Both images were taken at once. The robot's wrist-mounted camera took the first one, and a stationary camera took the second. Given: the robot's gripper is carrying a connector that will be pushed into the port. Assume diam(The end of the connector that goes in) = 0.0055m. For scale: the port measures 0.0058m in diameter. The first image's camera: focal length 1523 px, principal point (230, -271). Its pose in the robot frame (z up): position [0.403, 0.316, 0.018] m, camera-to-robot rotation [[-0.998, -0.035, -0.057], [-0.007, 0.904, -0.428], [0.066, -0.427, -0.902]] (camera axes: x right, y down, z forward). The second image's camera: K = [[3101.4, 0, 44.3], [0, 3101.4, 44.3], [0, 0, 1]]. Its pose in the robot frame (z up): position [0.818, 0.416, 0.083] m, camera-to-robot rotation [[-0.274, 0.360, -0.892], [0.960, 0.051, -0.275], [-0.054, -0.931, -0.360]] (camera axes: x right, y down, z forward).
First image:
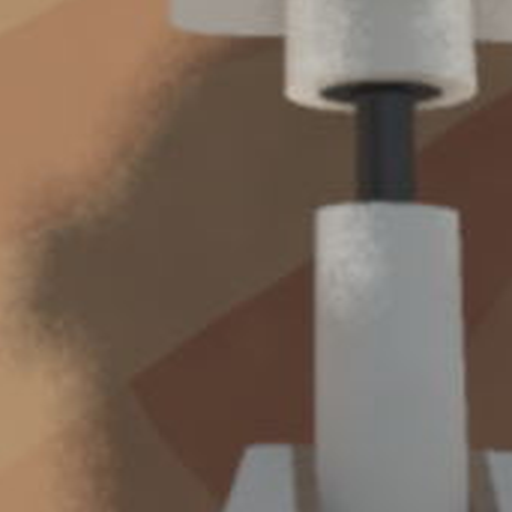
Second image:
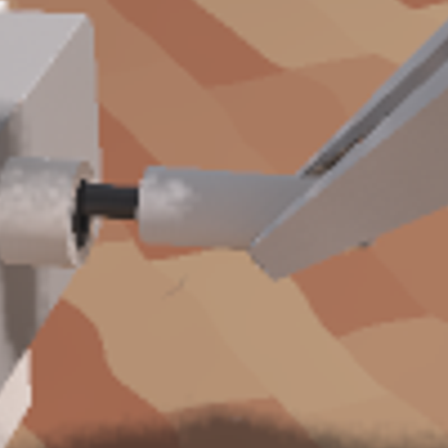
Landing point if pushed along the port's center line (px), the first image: (384, 87)
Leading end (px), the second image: (82, 199)
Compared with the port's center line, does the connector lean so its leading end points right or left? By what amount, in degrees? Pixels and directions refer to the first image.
Right, 1 degree
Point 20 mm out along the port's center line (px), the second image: (202, 222)
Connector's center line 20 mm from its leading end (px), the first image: (388, 322)
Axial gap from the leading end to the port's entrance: 0 mm
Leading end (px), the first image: (384, 89)
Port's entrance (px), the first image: (380, 93)
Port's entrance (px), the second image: (82, 214)
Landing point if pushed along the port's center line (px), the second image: (81, 199)
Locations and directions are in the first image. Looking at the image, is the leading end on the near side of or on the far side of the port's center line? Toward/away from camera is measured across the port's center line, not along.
Near side
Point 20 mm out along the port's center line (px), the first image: (388, 322)
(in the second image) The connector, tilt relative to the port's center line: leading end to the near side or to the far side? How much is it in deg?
Far side, 1 degree
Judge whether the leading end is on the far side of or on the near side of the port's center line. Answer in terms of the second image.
Near side
